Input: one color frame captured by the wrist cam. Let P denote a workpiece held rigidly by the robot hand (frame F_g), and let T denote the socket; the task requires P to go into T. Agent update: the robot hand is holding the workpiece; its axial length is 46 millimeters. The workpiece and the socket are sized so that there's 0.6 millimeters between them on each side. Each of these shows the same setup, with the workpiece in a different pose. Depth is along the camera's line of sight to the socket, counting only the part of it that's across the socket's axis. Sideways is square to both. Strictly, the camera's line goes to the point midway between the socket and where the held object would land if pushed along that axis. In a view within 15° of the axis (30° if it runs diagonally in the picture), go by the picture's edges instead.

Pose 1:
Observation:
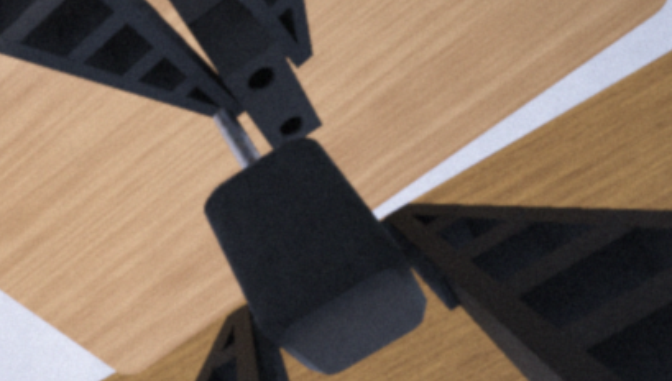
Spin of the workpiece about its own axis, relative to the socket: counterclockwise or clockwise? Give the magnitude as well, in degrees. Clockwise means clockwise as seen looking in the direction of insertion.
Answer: 1° clockwise
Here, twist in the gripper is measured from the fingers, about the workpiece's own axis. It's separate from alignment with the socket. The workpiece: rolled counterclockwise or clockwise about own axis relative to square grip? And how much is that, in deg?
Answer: 0°

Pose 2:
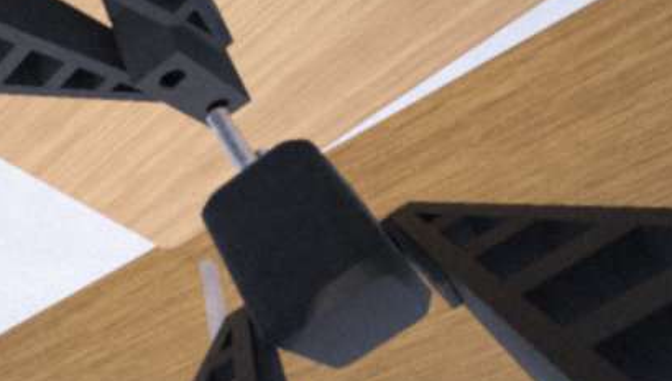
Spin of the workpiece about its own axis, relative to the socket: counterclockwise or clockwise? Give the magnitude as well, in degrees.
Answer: 6° clockwise
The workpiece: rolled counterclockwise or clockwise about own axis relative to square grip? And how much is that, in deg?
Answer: 6° counterclockwise
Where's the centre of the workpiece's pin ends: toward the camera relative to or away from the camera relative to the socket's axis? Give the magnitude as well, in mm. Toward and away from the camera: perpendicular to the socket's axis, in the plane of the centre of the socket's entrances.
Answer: 2.6 mm toward

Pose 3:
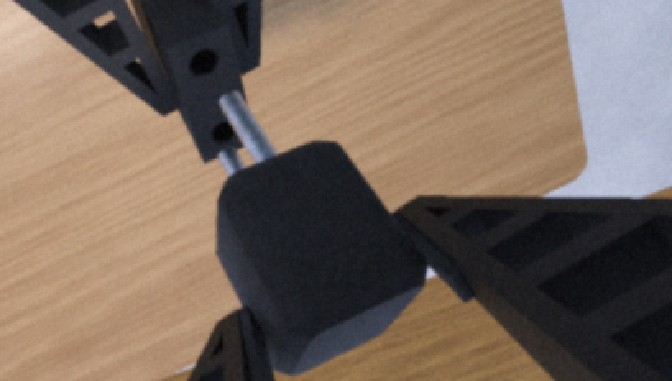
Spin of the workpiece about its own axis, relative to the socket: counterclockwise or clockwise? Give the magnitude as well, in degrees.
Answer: 8° clockwise
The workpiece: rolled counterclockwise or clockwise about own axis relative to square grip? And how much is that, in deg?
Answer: 23° clockwise
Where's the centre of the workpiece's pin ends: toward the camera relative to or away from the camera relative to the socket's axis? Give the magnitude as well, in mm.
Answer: 3.9 mm away

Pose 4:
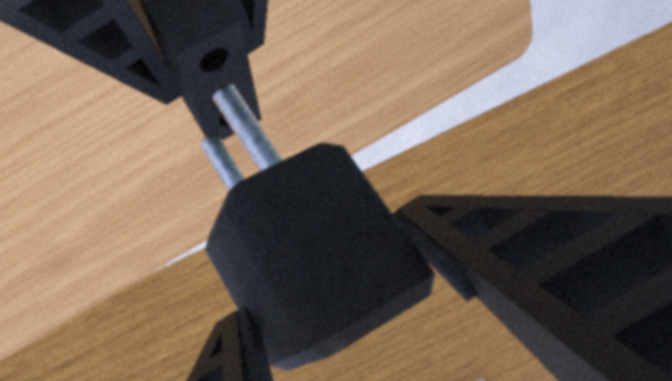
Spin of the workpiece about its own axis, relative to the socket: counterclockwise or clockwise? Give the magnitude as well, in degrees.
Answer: 15° clockwise
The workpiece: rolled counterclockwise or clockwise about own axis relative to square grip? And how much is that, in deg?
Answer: 26° clockwise
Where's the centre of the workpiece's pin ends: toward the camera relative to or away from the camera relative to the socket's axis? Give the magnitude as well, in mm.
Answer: 0.2 mm away

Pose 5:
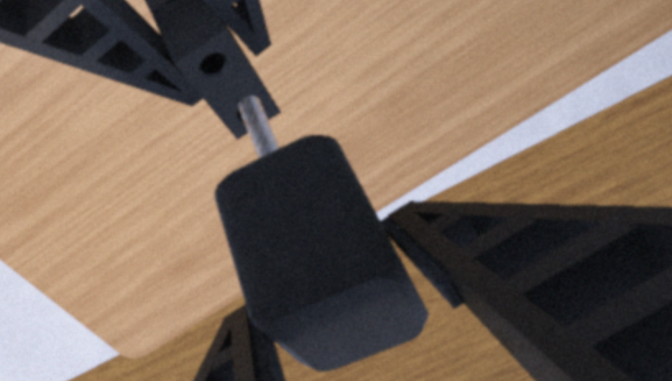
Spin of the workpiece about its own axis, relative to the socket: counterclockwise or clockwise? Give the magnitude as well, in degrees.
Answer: 1° clockwise
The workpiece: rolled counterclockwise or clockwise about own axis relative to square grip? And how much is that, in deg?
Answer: 0°
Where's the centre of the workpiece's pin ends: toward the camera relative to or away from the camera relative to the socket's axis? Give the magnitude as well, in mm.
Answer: 2.3 mm away

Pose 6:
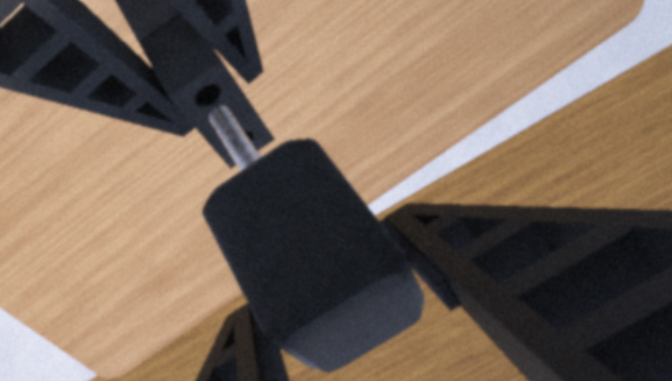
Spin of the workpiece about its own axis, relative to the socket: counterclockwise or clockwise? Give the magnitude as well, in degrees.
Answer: 0°
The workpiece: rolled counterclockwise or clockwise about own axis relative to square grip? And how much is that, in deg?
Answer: 0°
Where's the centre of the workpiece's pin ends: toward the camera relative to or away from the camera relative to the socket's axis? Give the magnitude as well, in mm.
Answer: 0.5 mm toward

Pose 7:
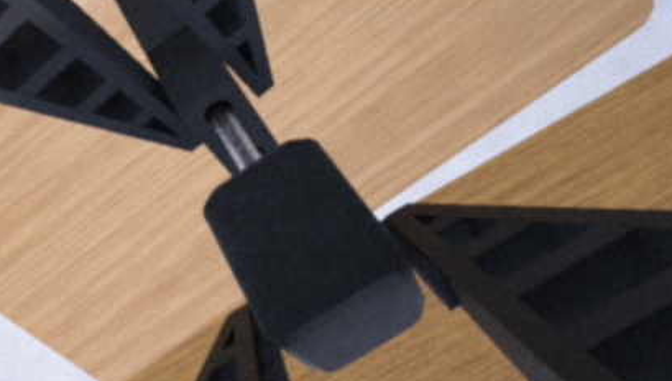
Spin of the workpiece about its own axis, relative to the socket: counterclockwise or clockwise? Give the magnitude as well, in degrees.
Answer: 0°
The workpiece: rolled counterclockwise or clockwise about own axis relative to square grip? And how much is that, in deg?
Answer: 0°
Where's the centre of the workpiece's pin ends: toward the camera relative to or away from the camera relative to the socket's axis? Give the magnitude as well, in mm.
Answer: 0.0 mm
